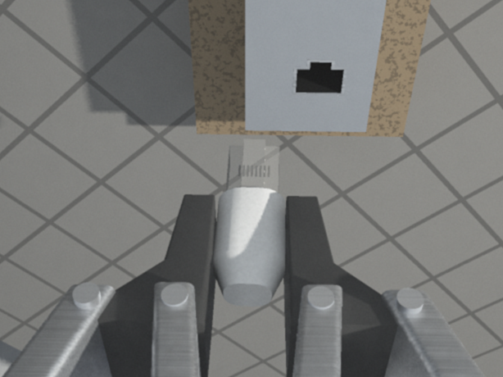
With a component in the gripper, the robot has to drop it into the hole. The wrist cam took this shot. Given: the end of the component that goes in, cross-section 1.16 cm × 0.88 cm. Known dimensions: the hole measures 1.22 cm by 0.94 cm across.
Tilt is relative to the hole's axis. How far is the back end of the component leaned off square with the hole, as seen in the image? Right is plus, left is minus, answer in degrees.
-2.0°

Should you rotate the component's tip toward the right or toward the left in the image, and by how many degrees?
Toward the left, 2.0°

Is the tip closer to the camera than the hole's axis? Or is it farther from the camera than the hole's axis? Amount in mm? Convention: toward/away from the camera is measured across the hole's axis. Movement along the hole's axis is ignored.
Farther, 2.2 mm

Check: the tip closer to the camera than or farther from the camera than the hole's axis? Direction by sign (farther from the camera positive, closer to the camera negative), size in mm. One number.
2.2

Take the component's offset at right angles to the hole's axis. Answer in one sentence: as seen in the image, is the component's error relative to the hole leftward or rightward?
Its error is leftward.

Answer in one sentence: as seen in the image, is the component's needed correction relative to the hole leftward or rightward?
Its needed correction is rightward.

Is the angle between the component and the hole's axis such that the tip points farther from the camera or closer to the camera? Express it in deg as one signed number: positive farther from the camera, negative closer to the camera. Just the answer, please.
-8.8

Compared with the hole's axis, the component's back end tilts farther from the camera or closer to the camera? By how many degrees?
Farther, 8.8°
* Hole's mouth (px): (319, 81)
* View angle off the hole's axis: 32.4°
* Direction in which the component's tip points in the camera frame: [0.04, -0.77, 0.64]
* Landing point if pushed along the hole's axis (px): (255, 92)
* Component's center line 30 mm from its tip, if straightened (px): (252, 248)
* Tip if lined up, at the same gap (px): (326, 143)
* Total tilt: 9.0°
